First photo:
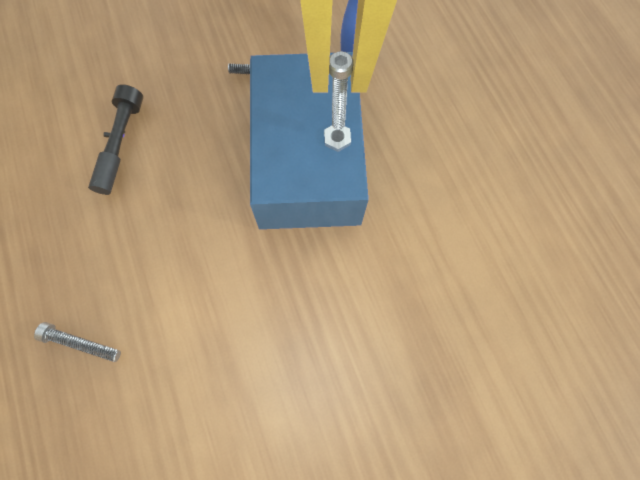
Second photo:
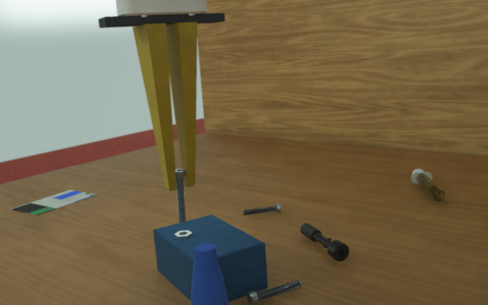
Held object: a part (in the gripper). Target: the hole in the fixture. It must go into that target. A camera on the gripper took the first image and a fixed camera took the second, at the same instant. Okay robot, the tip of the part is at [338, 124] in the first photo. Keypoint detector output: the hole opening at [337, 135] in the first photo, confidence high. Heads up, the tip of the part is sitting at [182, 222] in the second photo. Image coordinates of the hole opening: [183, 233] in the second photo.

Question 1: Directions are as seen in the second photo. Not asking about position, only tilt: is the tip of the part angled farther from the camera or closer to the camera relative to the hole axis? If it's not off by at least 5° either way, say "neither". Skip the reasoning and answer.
neither
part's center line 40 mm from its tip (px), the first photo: [340, 61]
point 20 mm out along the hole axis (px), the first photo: [339, 111]
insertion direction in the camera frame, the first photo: [0.00, 0.30, 0.95]
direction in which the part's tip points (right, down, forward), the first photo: [0.03, 0.33, 0.94]
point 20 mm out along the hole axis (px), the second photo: [180, 208]
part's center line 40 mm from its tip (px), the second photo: [179, 171]
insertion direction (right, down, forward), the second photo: [0.07, 0.98, 0.21]
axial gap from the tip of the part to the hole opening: 9.2 mm
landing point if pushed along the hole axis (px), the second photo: [183, 233]
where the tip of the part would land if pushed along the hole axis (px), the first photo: [337, 135]
